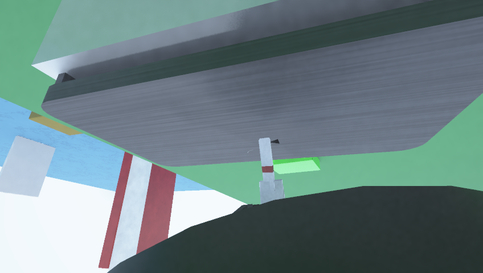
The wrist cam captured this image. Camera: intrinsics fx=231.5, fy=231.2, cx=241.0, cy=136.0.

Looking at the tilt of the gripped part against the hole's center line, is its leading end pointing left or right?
Left
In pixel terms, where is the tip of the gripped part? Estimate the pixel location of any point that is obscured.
(265, 137)
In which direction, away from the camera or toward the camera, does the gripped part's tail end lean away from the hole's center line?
Away
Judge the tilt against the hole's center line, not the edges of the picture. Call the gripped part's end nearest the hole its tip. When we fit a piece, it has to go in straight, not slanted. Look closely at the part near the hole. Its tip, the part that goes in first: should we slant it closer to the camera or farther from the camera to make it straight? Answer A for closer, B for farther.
B
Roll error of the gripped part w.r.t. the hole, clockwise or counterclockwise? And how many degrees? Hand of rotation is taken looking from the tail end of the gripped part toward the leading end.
Can't tell exactly from this view: probably between 12° clockwise and 25° counterclockwise. A closer look or another angle would help.
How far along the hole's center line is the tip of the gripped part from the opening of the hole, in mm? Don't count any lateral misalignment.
5.7 mm
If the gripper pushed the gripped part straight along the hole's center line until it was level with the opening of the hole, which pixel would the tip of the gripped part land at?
(265, 122)
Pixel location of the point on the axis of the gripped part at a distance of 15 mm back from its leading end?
(271, 184)
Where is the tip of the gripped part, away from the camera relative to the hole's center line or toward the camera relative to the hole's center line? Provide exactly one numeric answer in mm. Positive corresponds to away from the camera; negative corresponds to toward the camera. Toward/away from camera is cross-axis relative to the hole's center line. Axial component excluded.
-17.7
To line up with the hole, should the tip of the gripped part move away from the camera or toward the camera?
Away
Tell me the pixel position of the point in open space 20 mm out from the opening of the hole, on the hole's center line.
(277, 192)
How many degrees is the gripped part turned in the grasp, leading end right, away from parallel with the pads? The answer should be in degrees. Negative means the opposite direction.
-2
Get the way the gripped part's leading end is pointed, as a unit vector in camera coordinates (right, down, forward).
[-0.11, -0.99, 0.03]
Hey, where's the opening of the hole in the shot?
(275, 141)
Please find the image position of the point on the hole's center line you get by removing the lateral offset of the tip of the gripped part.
(275, 155)
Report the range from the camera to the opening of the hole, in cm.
9.3 cm
